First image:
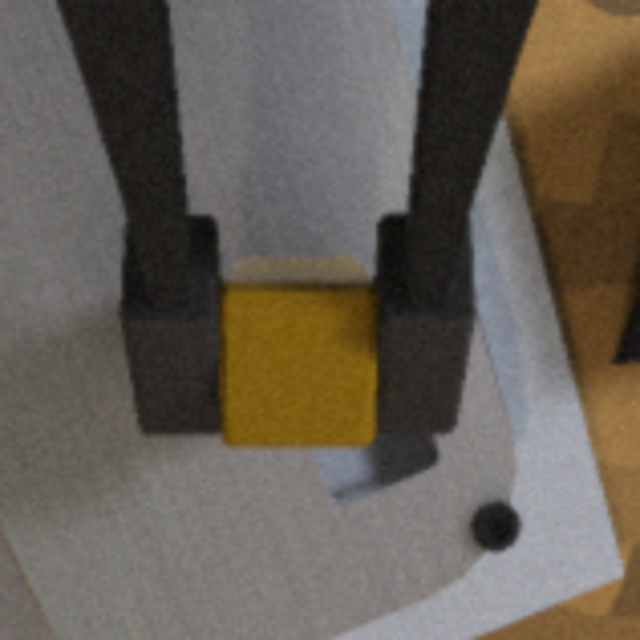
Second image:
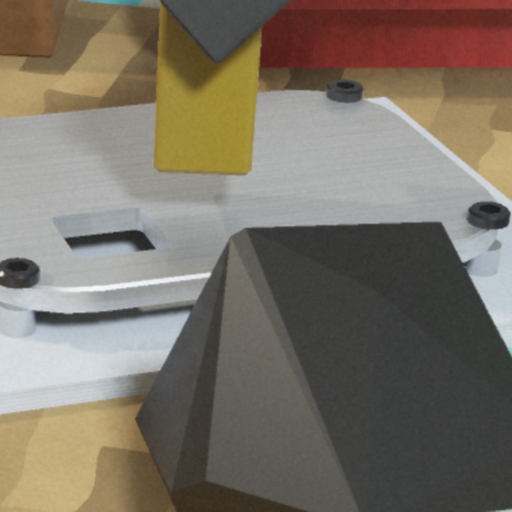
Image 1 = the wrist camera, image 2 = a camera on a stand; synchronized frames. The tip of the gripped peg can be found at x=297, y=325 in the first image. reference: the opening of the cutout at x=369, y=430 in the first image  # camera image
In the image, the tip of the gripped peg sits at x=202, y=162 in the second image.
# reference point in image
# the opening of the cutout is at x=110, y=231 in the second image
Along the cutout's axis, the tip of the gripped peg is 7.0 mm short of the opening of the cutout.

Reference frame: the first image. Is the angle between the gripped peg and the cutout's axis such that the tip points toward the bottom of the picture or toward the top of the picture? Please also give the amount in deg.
0°
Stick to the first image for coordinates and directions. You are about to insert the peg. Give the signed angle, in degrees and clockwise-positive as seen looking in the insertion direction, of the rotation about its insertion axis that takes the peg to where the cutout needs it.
-21°
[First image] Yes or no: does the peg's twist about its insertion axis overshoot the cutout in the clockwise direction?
Yes
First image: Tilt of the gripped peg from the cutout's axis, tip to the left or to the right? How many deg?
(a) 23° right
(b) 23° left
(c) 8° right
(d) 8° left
c
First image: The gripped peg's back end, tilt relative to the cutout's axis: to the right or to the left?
left
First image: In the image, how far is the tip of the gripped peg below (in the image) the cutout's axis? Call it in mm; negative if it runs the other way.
-12
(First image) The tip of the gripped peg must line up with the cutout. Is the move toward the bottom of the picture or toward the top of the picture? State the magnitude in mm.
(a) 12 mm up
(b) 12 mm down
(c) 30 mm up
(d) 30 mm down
b
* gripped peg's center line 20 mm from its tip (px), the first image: x=297, y=349
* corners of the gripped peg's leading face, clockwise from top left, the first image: x=239, y=263, x=355, y=262, x=353, y=385, x=241, y=386
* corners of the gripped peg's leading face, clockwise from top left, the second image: x=159, y=149, x=244, y=152, x=246, y=175, x=157, y=172
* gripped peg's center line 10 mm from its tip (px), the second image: x=206, y=92
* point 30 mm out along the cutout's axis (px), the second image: x=117, y=24
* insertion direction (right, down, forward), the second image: [-0.01, 0.84, 0.55]
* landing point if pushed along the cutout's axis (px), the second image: x=199, y=207
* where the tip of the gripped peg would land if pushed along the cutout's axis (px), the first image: x=289, y=319
